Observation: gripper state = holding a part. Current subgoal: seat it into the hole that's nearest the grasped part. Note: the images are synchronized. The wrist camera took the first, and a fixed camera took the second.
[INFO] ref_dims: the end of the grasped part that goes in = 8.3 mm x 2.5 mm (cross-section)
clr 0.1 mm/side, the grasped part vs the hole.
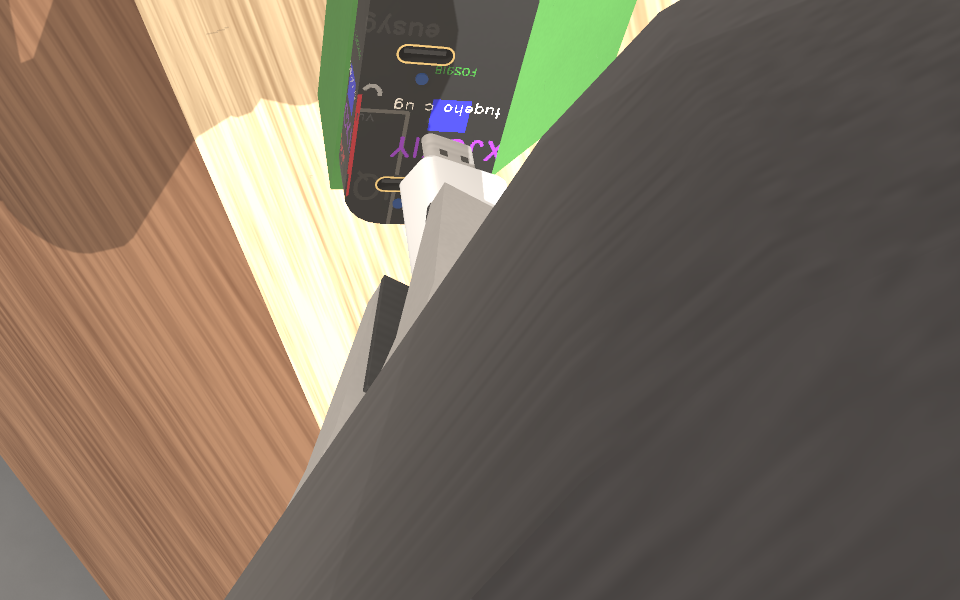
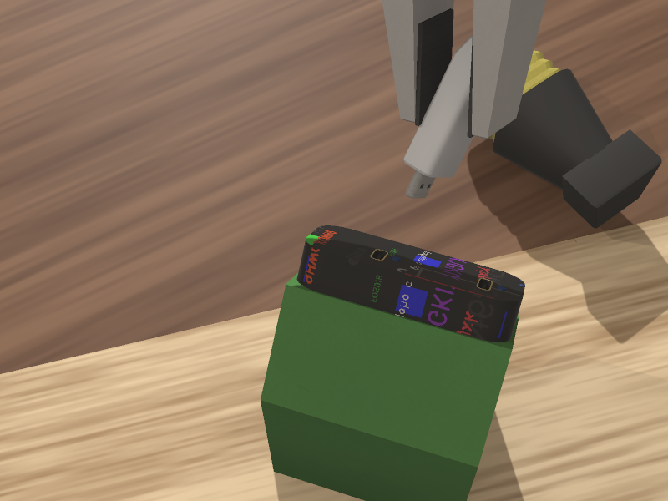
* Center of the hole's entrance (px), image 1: (426, 55)
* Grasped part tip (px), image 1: (446, 143)
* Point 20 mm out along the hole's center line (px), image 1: (448, 134)
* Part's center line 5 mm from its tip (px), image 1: (451, 170)
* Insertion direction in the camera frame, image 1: [-0.20, -0.73, 0.65]
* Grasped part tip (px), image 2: (415, 196)
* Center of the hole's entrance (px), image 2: (379, 254)
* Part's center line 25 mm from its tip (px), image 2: (462, 99)
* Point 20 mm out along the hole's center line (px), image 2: (398, 174)
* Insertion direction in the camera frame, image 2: [-0.22, 0.94, 0.28]
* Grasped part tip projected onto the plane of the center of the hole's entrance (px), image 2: (399, 258)
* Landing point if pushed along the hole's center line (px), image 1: (429, 82)
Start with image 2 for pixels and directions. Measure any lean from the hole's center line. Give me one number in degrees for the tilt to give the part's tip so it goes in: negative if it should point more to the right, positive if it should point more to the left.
-12°
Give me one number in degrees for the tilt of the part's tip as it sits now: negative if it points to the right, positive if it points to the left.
+12°
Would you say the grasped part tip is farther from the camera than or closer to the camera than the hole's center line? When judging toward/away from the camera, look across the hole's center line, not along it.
Farther
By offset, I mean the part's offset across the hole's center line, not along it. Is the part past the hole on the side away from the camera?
Yes
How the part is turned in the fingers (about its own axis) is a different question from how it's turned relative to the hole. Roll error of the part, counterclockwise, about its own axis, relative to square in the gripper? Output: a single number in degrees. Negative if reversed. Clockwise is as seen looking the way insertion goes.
0
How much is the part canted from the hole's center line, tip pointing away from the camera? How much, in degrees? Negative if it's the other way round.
1
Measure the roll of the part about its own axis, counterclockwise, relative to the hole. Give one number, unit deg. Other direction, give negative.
-21
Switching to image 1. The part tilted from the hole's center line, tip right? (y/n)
Yes
